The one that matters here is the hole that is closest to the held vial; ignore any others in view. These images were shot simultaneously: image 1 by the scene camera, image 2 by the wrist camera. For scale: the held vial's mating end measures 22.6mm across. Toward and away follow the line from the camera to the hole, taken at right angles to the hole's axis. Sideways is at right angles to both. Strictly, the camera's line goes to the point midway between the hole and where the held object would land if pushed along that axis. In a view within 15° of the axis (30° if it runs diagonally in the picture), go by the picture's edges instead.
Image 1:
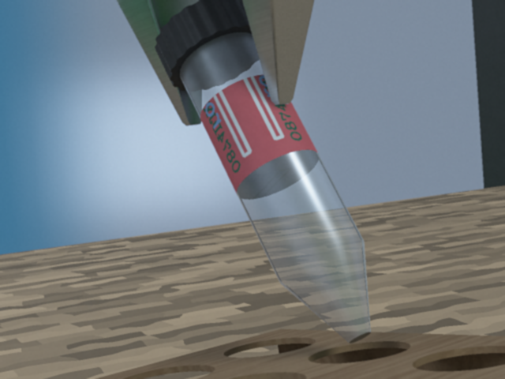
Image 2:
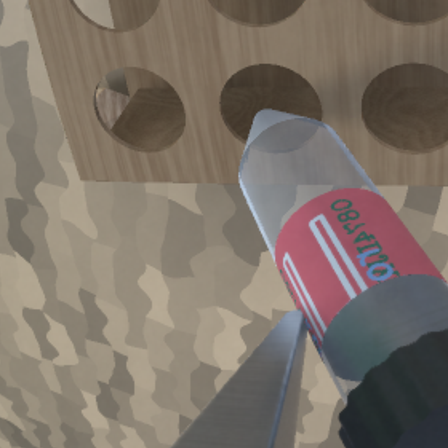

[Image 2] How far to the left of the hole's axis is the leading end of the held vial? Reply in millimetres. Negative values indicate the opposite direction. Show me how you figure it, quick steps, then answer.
Tip at [265, 119], hole at [270, 110]
Gap along the axis ≈ 3.3 mm
Pushed straight in, it lands at [268, 112]
Its miss has a component of 1.0 px to the left
Scale that way ≈ 4.35 px/mm
Offset = 1.0 / 4.35 = 0.2 mm
=> +0.2
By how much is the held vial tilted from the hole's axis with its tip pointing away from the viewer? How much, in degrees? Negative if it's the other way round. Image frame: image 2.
+12
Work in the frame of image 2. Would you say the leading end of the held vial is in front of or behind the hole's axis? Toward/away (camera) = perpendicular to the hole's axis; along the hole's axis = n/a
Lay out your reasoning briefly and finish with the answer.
Image 2: tip at [265, 119], hole at [270, 110]
Image 1: tip at [360, 337], hole at [359, 352]
Let g be the gap along the axis, d the offset away from image 2's camera, and s the offset to the right in image 2
s ≈ -0.2 mm
In image 2 it looks 2.4 mm out along the axis: 0.55 g + 0.83 d = 2.4
In image 1 it looks 3.2 mm out along the axis: 0.98 g + 0.06 d + 0.17 s = 3.2
Solving: g = 3.3 mm, d = 0.7 mm
=> Behind
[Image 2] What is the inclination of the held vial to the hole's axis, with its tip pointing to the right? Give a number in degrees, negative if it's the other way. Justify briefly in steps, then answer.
Tip at [265, 119]
50 mm back along its center line: [347, 259]
If it were straight, that would be at [210, 278]
The difference has a component of 122.5 px to the right
At about 5.92 px/mm, that's 122.5 / 5.92 = 20.7 mm
Its rear end leans asin(20.7 / 50) = 24° that way, so its tip points to the left
=> -24
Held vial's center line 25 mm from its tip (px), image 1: [313, 245]
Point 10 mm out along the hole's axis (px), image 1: [353, 309]
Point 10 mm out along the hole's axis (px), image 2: [261, 134]
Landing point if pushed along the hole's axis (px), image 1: [362, 351]
